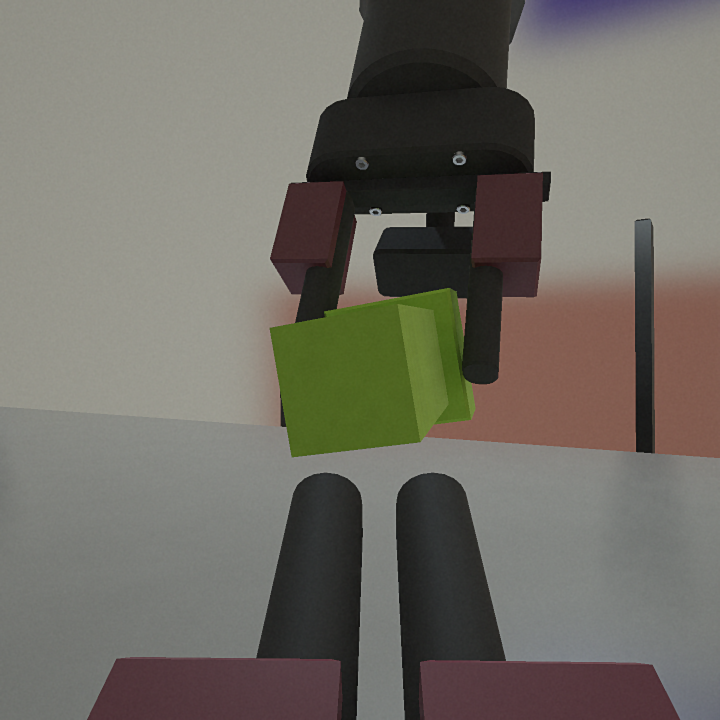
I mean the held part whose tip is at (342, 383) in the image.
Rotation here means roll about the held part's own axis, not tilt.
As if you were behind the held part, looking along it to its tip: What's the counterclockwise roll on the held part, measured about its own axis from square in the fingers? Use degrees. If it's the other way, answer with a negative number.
-11
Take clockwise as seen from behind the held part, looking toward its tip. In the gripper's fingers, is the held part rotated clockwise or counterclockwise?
clockwise
